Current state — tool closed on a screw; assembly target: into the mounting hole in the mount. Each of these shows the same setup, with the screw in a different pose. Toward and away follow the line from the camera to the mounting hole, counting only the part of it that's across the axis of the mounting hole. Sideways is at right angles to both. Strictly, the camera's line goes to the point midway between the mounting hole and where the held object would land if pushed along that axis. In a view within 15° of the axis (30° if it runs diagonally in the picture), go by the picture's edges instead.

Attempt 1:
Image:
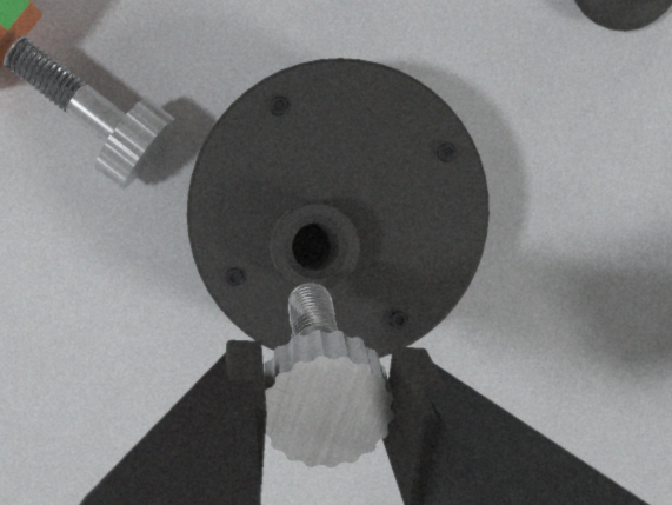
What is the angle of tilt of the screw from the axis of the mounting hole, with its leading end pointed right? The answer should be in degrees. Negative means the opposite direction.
1
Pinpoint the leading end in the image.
[309, 301]

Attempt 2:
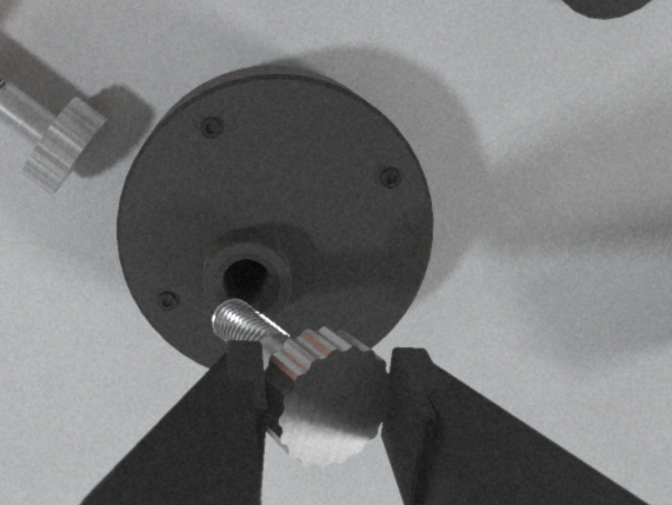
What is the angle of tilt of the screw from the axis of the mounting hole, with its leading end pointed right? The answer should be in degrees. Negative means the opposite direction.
-26
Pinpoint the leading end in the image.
[231, 318]

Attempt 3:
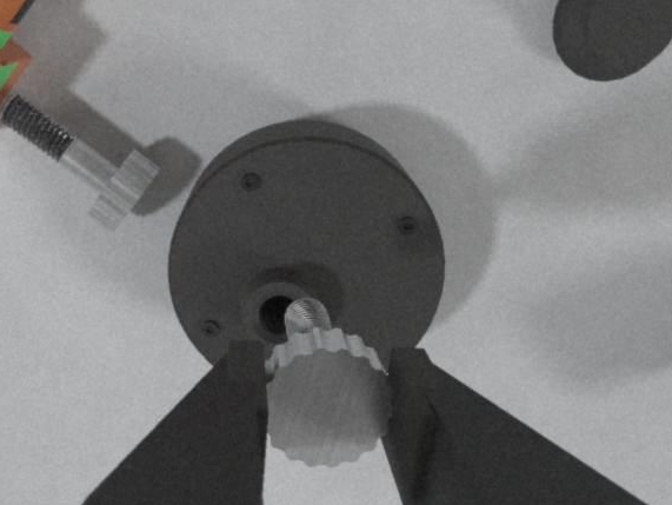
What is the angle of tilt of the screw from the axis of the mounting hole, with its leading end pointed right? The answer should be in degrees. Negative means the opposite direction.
-3
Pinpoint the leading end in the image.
[306, 316]

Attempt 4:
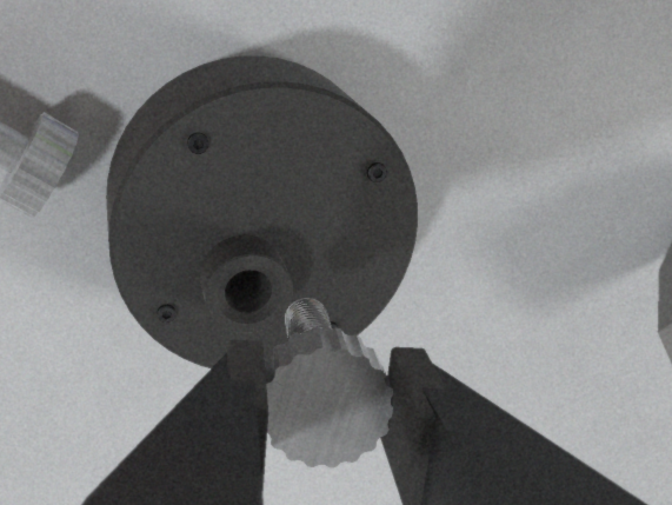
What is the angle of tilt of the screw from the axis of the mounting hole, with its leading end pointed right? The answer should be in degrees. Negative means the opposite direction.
6
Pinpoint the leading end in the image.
[306, 316]

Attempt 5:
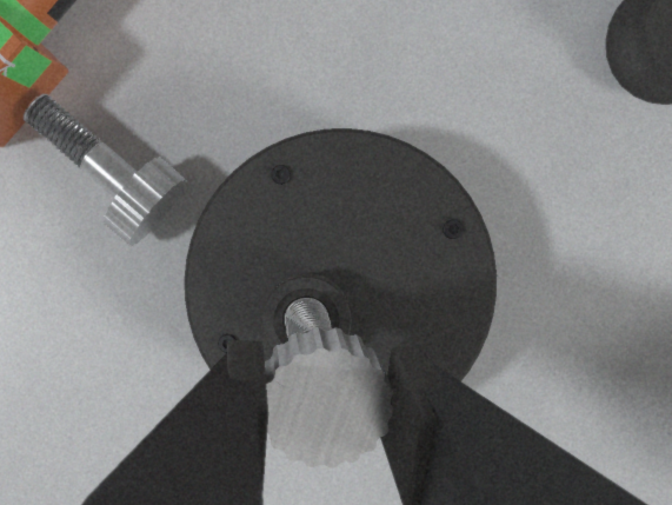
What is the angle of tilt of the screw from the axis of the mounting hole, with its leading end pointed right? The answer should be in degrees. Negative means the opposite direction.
-6
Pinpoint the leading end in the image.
[306, 316]

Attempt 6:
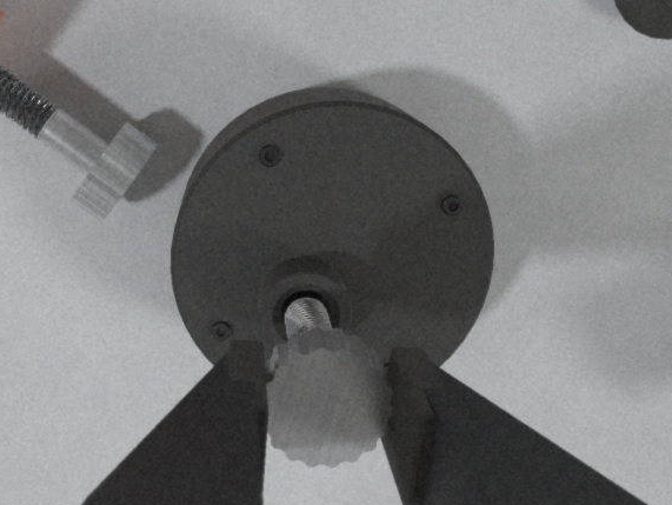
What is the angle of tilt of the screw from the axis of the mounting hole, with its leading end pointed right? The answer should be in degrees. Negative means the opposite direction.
0
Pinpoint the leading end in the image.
[306, 316]

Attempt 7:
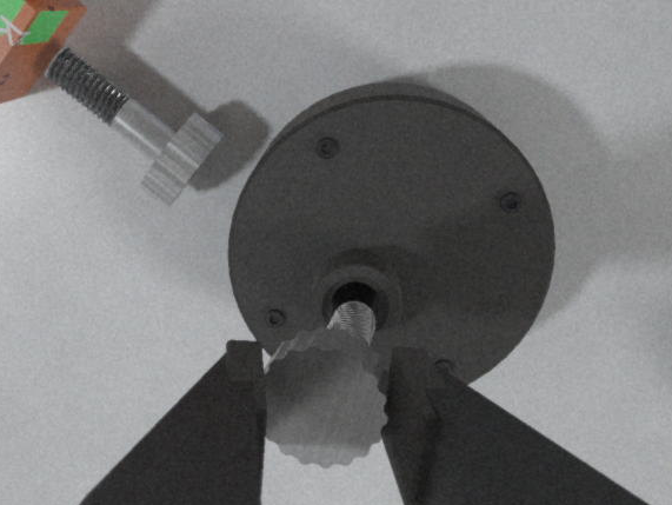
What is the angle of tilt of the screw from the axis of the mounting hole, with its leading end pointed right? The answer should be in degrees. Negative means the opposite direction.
8
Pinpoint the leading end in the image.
[354, 320]

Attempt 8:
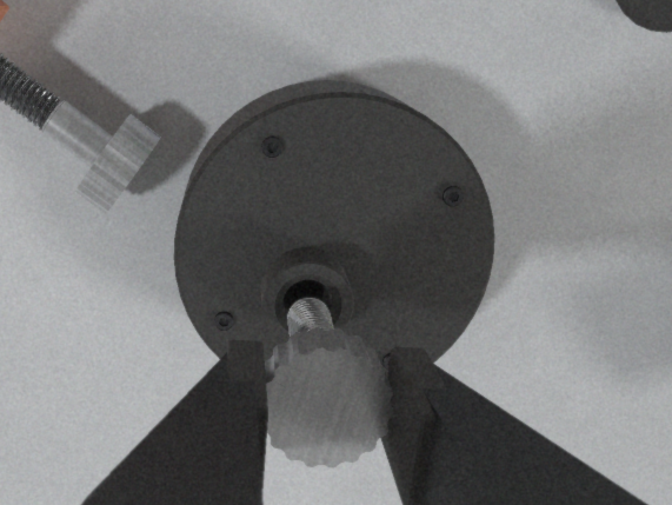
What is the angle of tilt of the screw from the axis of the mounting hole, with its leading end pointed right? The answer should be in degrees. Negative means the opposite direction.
1
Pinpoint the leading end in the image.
[308, 316]
